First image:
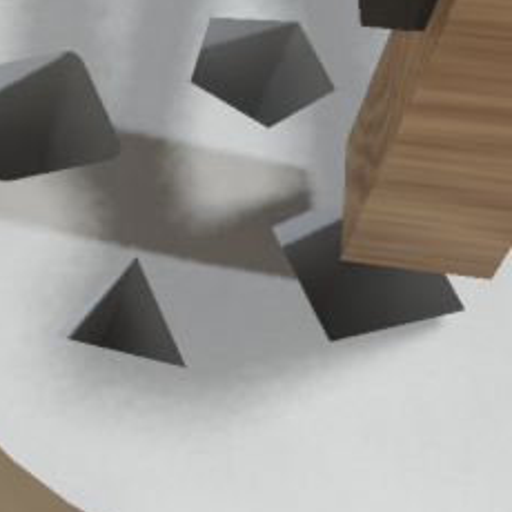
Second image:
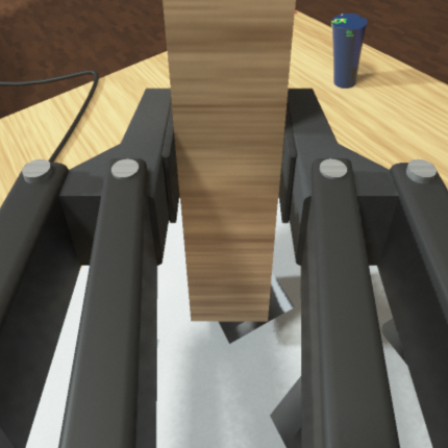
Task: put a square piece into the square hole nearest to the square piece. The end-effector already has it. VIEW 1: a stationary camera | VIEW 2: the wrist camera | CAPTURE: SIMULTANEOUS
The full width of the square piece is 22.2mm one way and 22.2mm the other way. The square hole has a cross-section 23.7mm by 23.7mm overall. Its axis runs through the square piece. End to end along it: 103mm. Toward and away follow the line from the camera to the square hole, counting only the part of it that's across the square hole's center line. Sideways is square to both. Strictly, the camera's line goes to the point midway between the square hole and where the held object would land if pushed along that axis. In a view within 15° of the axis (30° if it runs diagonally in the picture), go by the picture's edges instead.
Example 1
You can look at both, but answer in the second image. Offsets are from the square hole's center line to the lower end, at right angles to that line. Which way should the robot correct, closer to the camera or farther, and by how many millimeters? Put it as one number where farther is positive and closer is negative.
+3.5 mm
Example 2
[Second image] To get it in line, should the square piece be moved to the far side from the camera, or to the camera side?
To the far side from the camera, 3.5 mm.
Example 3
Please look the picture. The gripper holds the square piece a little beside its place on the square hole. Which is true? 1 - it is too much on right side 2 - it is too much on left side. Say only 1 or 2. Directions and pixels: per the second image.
2
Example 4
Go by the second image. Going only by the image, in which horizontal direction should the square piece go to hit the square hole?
Rightward
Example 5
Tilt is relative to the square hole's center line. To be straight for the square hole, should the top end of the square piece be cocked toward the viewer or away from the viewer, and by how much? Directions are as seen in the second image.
Toward the viewer, 2°
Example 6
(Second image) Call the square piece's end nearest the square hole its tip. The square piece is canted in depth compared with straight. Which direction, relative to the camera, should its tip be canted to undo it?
Away from the camera
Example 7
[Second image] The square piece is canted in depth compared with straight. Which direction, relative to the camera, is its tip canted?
Toward the camera
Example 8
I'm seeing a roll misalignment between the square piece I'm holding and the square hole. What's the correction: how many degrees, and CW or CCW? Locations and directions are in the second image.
27° CCW
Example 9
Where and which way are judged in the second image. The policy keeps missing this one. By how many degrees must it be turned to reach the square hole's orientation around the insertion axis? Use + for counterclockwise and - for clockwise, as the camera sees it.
27°
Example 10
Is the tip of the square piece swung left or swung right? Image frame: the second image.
It's swung left.
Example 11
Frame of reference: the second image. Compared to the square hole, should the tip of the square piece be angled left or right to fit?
Right.
